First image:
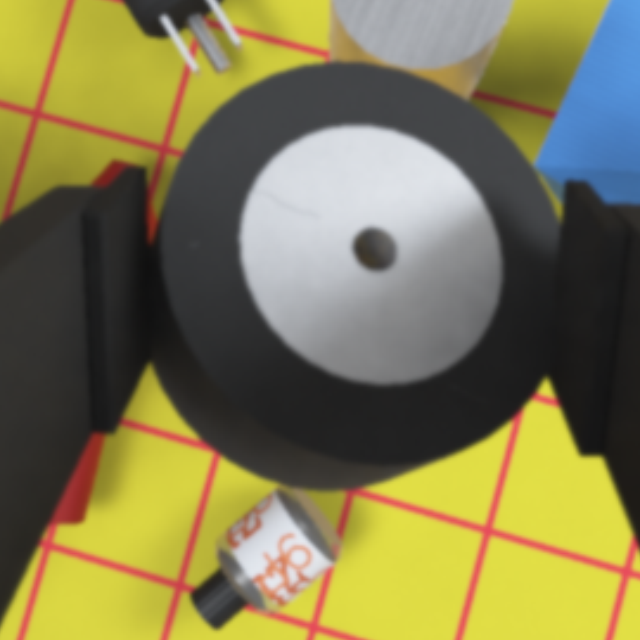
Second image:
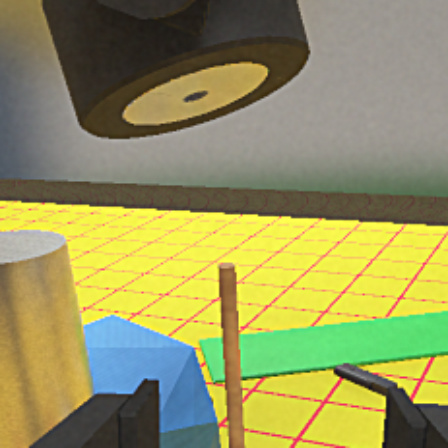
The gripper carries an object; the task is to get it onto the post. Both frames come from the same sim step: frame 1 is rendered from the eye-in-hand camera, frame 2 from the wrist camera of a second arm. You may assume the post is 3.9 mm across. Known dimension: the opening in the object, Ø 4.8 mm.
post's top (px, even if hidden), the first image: (375, 325)
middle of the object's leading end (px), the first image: (320, 308)
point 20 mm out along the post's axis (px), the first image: (379, 327)
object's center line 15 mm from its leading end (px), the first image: (356, 268)
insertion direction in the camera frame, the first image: [0.05, 0.07, 1.00]
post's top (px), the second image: (226, 265)
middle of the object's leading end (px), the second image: (195, 96)
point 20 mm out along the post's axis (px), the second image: (221, 167)
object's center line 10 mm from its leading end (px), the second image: (179, 40)
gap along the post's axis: 34 mm
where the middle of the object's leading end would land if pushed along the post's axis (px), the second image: (208, 276)
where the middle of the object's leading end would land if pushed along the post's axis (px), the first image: (326, 308)

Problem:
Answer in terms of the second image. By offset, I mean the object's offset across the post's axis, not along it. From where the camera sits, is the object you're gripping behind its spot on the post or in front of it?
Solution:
In front

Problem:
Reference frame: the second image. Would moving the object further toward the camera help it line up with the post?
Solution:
No

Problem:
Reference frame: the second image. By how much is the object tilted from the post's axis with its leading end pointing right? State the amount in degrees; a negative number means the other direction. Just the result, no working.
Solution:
13

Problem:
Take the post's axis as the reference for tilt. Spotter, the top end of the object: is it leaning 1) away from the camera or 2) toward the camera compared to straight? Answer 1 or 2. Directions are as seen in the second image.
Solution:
1

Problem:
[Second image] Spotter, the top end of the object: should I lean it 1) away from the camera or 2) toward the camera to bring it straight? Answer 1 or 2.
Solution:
2

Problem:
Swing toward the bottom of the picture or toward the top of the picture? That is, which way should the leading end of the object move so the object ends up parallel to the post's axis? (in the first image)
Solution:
up

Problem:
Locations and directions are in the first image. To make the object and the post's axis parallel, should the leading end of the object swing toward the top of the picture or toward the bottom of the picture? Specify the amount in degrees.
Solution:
16 deg up
